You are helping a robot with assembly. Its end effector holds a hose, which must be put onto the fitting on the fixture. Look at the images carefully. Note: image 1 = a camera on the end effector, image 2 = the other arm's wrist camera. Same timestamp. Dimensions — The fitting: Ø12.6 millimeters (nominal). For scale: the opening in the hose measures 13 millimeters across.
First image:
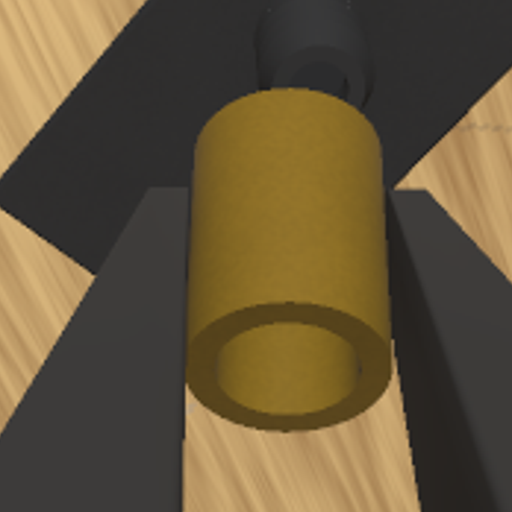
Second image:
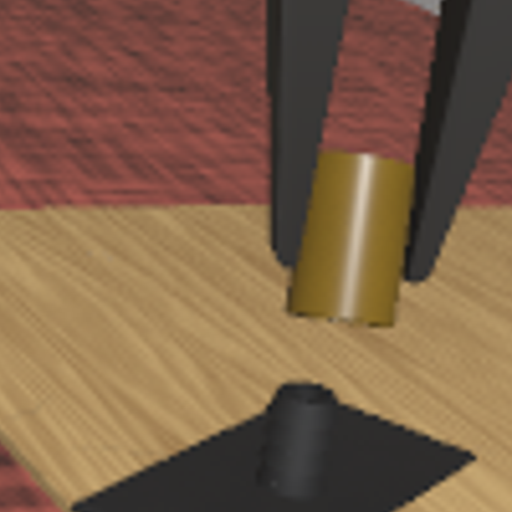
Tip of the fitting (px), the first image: [318, 90]
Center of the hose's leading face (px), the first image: [287, 157]
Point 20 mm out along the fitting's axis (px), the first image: [331, 165]
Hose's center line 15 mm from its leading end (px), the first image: [287, 269]
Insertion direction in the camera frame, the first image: [0.02, -0.53, 0.85]
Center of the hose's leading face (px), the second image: [339, 321]
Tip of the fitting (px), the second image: [307, 392]
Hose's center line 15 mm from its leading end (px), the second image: [351, 232]
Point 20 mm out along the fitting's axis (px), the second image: [328, 280]
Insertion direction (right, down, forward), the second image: [-0.16, 0.86, 0.49]
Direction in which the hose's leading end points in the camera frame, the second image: [-0.13, 0.98, 0.16]
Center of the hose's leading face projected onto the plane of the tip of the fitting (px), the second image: [326, 388]
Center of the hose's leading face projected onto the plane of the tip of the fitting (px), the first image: [282, 112]

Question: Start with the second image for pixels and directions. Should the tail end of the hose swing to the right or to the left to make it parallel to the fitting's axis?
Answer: Right

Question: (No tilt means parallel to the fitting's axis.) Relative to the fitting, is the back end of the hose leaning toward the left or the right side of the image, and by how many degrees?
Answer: Toward the left side, 2.9 degrees

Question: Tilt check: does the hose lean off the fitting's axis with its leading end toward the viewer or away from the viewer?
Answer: Toward

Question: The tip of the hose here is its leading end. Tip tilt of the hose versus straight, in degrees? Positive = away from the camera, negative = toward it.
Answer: -20.4°

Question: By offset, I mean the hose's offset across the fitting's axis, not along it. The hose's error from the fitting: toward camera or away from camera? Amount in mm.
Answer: Away from camera, 3.3 mm.

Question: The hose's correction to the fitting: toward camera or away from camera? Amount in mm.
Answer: Toward camera, 3.3 mm.

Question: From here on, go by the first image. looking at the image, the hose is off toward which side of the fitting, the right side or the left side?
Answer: the left side

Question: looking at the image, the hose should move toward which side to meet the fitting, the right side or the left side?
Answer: the right side
